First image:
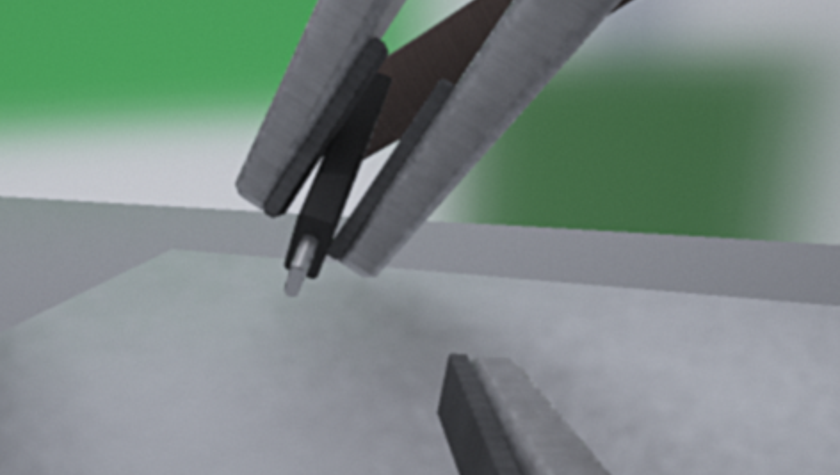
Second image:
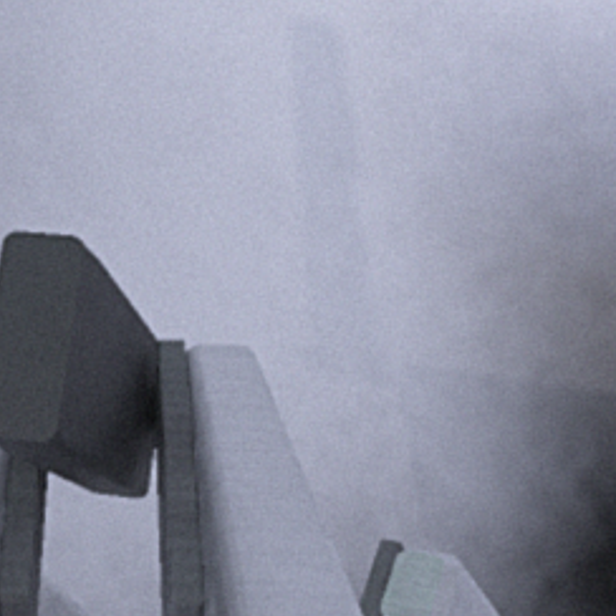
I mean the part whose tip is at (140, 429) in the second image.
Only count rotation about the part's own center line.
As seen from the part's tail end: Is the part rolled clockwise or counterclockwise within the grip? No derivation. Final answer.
clockwise

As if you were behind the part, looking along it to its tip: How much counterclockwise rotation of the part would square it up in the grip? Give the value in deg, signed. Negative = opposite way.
7.1

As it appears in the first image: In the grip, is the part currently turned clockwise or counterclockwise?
counterclockwise

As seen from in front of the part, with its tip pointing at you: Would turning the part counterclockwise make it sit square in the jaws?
no
